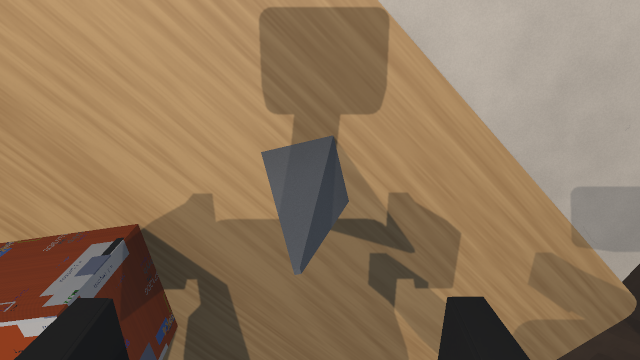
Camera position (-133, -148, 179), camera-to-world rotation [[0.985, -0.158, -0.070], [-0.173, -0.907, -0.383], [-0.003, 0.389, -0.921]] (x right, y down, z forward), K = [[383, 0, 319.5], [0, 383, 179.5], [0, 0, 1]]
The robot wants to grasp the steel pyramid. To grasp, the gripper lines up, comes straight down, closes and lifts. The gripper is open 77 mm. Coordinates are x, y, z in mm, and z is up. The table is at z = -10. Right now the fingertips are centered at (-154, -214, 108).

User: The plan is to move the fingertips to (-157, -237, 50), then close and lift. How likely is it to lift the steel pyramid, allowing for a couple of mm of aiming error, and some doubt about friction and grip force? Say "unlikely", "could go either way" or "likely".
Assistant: could go either way
